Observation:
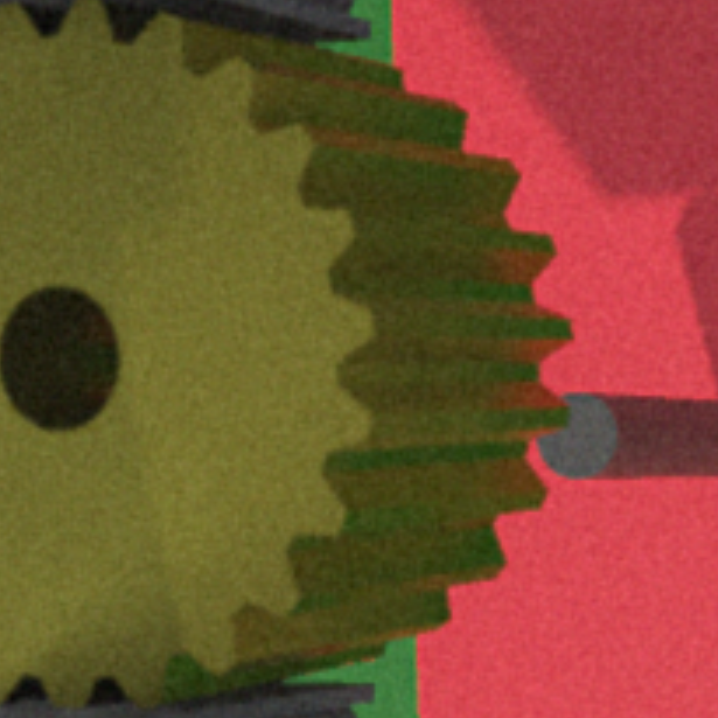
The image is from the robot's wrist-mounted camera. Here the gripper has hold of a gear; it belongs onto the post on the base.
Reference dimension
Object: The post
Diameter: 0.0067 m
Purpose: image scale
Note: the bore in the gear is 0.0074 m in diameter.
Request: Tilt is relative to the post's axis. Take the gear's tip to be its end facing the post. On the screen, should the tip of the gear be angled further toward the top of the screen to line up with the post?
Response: No
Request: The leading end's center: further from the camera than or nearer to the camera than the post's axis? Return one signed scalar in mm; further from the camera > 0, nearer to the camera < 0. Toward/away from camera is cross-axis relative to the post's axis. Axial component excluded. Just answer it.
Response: -2
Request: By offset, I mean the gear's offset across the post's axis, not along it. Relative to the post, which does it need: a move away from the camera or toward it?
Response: away
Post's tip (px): (575,435)
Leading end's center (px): (294,359)
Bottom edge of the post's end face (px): (574,480)
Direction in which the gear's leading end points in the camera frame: [0.33, -0.03, 0.94]
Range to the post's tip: 18.5 cm
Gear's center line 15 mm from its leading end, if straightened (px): (139,348)
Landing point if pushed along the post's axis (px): (601,381)
